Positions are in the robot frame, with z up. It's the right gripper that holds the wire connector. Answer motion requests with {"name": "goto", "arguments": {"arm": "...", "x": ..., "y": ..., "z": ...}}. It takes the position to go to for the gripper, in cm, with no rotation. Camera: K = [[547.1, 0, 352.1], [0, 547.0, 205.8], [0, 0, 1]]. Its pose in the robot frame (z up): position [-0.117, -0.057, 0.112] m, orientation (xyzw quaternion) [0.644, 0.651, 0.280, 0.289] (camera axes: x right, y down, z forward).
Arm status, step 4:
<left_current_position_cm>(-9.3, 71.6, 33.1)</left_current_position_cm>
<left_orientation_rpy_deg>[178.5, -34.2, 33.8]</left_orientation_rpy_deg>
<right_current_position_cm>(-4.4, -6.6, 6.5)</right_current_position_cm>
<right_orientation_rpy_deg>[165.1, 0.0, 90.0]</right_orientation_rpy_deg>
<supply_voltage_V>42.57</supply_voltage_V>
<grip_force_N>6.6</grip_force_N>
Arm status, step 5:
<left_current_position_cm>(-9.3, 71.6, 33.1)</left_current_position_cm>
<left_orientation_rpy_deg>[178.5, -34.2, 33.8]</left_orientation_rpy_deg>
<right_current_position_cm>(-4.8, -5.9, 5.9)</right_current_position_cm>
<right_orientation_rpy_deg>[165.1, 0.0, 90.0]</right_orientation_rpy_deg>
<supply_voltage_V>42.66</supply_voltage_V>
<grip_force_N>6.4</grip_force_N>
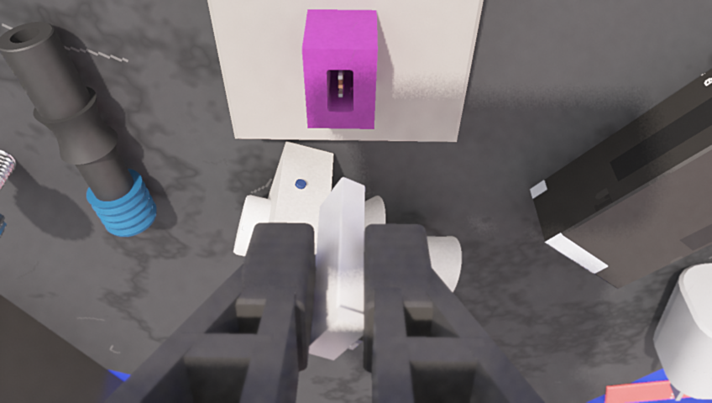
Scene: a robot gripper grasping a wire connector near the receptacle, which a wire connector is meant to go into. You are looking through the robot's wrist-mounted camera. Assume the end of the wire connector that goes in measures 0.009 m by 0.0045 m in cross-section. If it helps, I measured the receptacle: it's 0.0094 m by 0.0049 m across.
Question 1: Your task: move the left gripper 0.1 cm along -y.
{"name": "goto", "arguments": {"arm": "left", "x": -9.3, "y": 71.5, "z": 33.1}}
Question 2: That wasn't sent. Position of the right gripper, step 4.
(-4.4, -6.6, 6.5)
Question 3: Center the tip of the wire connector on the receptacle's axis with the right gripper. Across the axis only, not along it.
{"name": "goto", "arguments": {"arm": "right", "x": -5.8, "y": -6.0, "z": 5.9}}
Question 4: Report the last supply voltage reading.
42.66 V
